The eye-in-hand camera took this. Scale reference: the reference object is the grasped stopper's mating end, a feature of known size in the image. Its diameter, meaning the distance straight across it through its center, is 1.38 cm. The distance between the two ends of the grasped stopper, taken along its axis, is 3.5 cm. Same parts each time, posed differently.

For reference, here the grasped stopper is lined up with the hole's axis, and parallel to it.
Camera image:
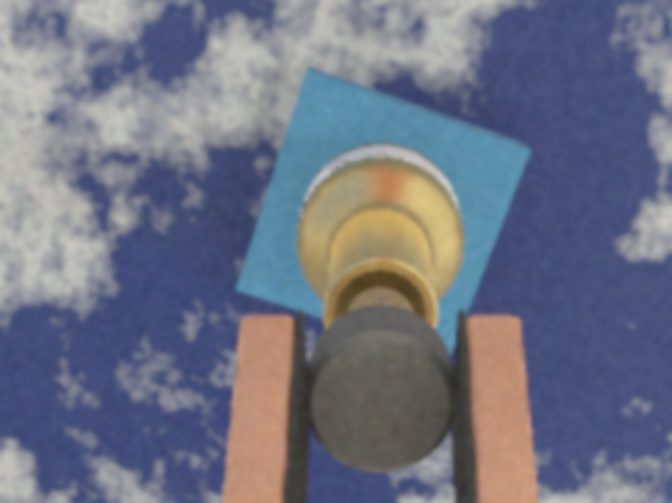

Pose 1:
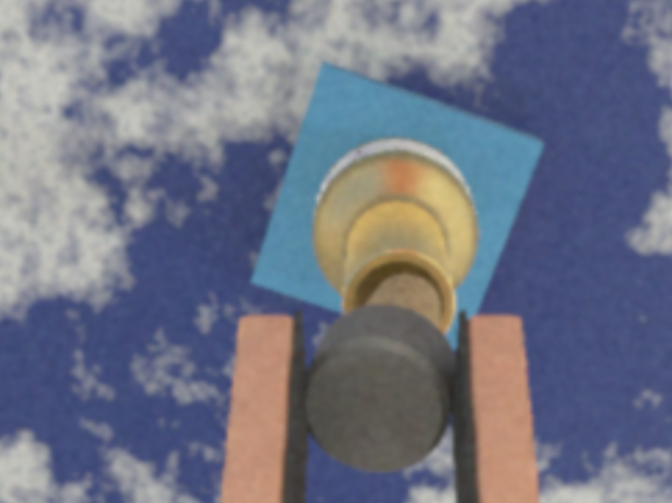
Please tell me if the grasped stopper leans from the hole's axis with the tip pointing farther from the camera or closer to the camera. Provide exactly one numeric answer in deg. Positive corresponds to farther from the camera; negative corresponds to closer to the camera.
-4

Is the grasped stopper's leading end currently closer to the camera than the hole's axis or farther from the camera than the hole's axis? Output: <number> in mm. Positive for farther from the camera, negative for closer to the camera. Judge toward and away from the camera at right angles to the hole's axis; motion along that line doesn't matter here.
-1.4

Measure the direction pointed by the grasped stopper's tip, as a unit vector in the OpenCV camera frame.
[0.14, -0.42, 0.90]

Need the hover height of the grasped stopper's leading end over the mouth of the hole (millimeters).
5.4

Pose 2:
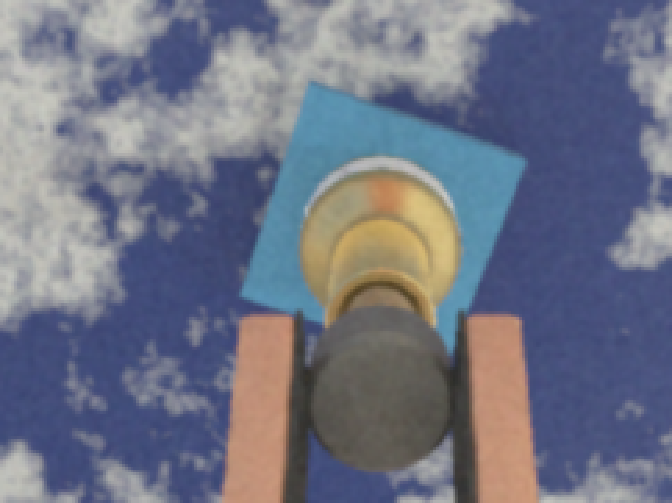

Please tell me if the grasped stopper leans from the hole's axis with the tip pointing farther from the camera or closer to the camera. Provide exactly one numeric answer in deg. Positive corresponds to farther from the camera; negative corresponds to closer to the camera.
0

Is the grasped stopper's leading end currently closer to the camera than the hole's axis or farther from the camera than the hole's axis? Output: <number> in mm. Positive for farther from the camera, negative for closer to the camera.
-3.4

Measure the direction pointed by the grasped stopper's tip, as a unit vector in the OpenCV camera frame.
[0.00, -0.34, 0.94]

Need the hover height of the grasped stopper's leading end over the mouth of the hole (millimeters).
9.1

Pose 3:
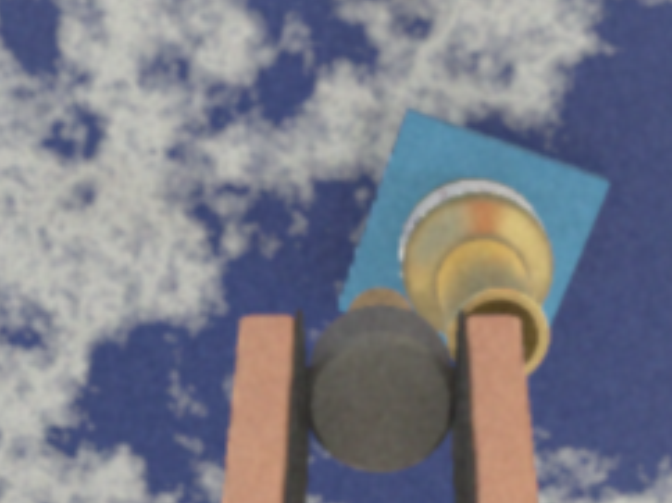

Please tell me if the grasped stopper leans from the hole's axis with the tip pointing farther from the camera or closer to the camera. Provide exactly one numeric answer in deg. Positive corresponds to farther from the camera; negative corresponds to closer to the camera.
0

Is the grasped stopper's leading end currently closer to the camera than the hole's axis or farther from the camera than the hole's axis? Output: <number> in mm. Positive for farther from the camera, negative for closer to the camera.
-14.5

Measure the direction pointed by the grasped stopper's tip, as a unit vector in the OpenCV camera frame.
[0.00, -0.34, 0.94]

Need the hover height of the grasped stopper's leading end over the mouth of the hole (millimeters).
24.2

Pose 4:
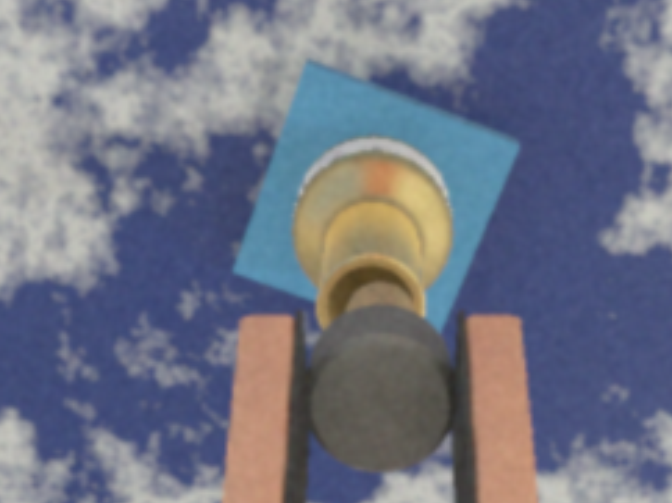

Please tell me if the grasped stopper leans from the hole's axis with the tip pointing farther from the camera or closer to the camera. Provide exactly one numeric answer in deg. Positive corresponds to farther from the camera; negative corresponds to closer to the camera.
0

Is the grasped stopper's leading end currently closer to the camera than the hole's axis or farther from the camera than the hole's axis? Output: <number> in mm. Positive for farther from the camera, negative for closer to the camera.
-3.2

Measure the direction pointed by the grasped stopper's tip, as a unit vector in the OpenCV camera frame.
[0.00, -0.37, 0.93]

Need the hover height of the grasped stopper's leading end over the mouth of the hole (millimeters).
12.5

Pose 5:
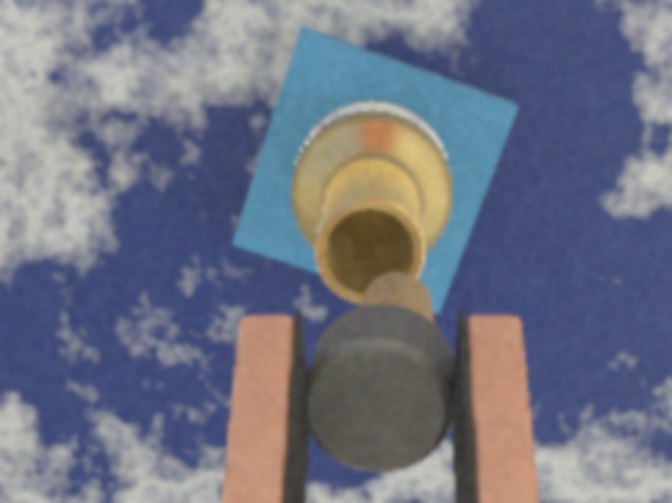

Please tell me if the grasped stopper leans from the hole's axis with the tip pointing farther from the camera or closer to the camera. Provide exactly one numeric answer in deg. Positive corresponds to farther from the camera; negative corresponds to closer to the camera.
-5

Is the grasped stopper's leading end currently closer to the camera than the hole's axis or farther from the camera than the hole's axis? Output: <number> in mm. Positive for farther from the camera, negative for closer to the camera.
4.8

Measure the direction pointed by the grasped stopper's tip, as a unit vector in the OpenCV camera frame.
[0.09, -0.43, 0.90]

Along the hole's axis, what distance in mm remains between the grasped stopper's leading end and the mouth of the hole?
Hard to tell when looking along the axis: about 5 to 25 mm. A look from the side would settle it.

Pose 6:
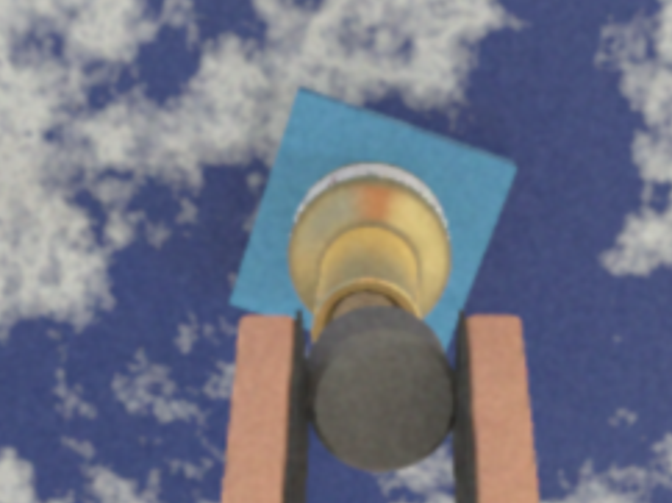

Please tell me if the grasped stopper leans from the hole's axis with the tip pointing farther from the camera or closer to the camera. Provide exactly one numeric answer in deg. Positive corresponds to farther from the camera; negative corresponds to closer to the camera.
2

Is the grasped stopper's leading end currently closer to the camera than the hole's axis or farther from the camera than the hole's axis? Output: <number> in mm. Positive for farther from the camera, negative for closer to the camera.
-3.6

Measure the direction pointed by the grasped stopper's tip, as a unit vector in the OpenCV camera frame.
[-0.08, -0.32, 0.95]

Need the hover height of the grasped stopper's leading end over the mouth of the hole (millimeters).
7.2

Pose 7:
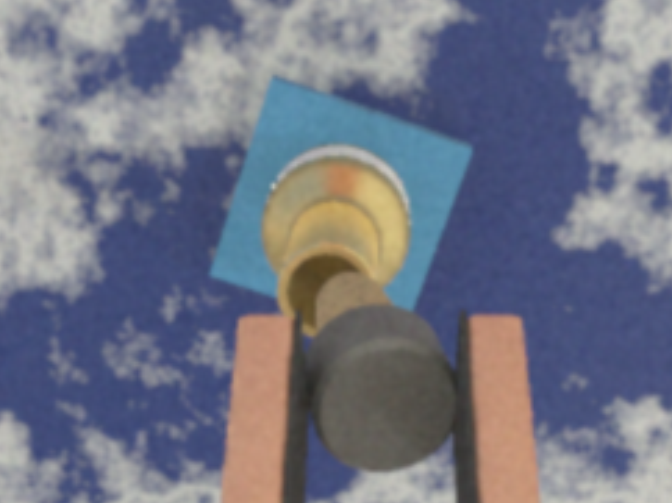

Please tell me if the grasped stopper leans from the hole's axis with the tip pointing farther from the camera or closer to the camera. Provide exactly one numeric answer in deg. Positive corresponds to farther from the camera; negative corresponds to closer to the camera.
-5

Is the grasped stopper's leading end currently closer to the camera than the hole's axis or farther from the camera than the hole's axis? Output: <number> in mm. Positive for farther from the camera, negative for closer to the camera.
-7.9

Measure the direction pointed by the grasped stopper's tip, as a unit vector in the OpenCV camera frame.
[-0.16, -0.43, 0.89]

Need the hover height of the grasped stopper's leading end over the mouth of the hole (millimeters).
30.6
